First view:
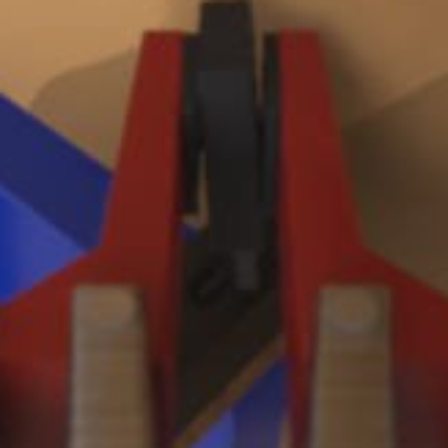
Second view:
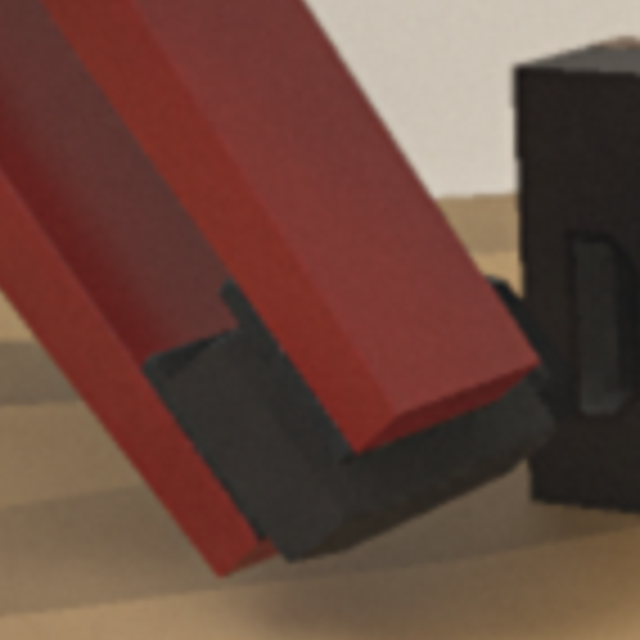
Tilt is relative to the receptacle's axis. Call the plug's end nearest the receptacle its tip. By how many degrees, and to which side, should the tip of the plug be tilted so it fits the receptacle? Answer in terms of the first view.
2° to the left
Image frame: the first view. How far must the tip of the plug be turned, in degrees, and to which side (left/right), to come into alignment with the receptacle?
2 degrees, left
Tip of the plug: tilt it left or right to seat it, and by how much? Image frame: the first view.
Left by 2°
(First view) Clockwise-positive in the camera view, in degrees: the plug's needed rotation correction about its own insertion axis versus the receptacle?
40°
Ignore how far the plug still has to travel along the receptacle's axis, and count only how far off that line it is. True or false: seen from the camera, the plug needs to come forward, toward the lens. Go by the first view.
False
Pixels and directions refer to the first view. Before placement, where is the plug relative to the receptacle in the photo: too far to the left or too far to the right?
It's too far to the right.
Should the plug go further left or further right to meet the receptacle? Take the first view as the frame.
left
